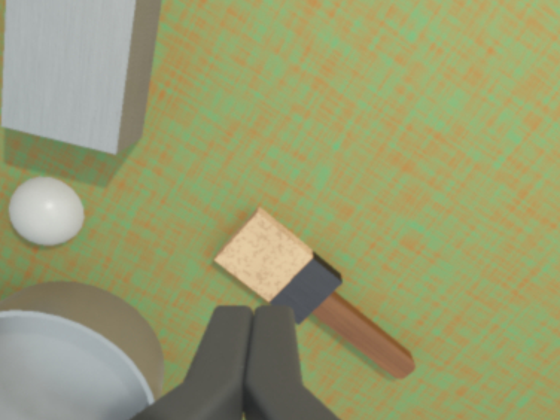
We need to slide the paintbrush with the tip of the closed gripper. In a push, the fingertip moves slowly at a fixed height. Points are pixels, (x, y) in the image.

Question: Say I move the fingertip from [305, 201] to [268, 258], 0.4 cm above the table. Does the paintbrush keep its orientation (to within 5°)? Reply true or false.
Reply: false
